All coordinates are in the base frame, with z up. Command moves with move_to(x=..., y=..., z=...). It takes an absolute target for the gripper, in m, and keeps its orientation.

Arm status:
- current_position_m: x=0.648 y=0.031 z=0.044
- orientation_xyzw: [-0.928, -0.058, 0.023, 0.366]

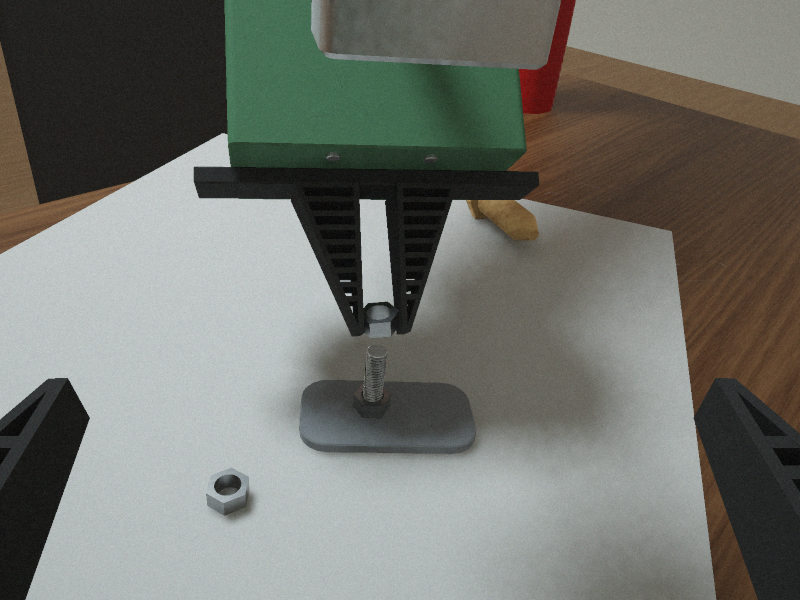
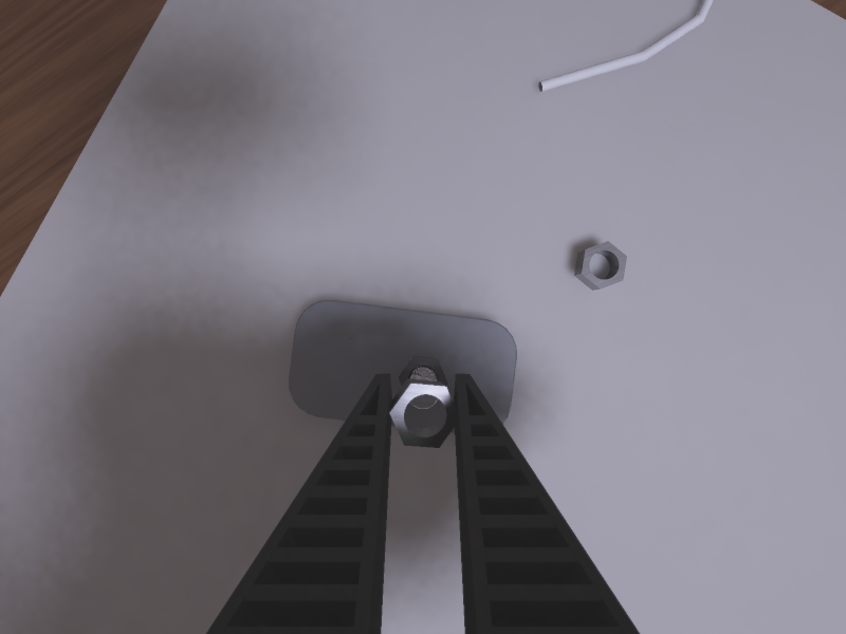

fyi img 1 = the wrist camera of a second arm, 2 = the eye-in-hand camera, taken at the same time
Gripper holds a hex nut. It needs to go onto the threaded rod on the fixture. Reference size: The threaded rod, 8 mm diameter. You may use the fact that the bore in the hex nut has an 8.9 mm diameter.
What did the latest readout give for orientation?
[-0.928, -0.058, 0.023, 0.366]
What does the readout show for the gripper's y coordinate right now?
0.031 m
